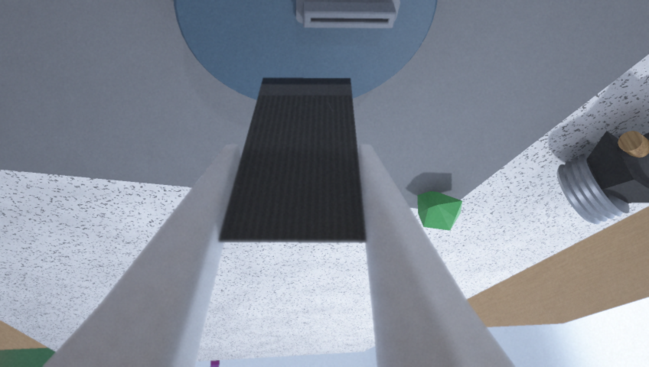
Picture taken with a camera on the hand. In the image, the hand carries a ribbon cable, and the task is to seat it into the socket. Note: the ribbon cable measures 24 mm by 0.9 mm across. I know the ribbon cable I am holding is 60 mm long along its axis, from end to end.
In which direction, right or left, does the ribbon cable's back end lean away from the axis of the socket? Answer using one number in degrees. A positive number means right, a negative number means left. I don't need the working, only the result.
-3
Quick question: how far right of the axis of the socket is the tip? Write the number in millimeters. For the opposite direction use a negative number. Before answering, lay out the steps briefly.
Tip at [306, 79], socket at [349, 20]
Gap along the axis ≈ 26.4 mm
Pushed straight in, it lands at [301, 16]
Its miss has a component of 47.8 px left
Scale that way ≈ 3.22 px/mm
Offset = 47.8 / 3.22 = 14.8 mm
Answer: -14.8
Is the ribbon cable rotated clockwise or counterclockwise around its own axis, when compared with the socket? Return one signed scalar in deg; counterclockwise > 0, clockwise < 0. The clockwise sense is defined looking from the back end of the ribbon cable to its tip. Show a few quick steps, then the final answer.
Across its tip, its midline runs from [263, 79] to [349, 79]
Matched to the socket, that would run from [263, 76] to [349, 81]
So it's rolled about 4° counterclockwise
Answer: 4
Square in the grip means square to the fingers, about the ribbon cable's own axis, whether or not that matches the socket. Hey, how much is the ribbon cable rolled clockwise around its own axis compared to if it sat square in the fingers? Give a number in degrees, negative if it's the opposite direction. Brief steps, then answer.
Across its tip, its midline runs from [263, 79] to [349, 79]
Square in the fingers, that would run from [263, 79] to [349, 79]
So it's rolled about 0°
Answer: 0
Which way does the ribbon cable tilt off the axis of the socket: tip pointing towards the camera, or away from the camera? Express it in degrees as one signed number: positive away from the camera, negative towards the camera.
20
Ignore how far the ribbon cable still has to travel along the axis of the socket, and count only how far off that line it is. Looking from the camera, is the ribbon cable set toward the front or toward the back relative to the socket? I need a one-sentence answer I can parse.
It is set toward the front.
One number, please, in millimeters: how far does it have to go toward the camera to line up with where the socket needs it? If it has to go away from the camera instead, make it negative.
-4.4 mm
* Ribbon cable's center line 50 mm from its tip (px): [295, 201]
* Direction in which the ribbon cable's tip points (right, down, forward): [0.01, -0.64, 0.77]
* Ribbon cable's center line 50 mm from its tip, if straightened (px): [322, 250]
